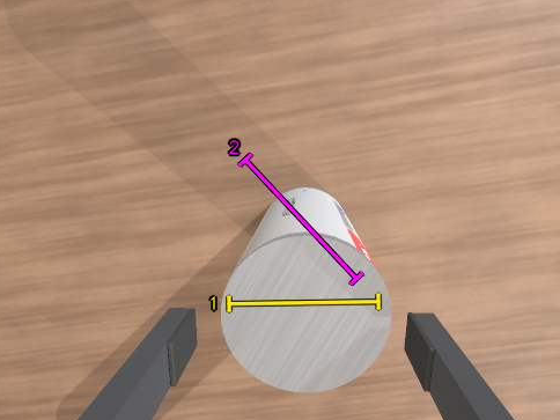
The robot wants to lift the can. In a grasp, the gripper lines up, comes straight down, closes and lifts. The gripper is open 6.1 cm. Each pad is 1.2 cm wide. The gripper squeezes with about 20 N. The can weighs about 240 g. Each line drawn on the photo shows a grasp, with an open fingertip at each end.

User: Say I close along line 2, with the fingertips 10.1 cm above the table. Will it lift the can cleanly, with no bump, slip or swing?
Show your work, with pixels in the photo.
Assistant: Open fingertips: [245, 159] and [356, 278]
Way in: a finger hits the can at [385, 303].
Answer: No.
